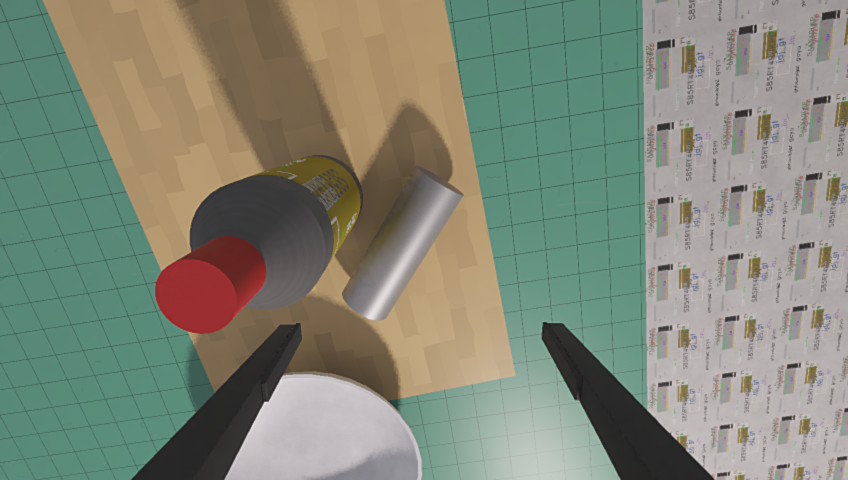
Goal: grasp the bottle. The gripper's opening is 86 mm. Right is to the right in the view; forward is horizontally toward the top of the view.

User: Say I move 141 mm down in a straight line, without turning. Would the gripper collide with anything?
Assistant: Yes.
